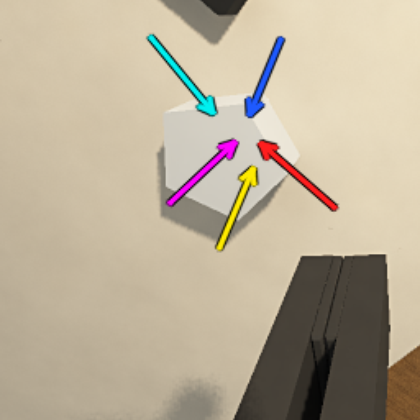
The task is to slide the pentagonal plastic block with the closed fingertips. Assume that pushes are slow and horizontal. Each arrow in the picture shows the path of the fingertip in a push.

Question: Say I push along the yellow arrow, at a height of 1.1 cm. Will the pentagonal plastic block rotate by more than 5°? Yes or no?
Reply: Yes
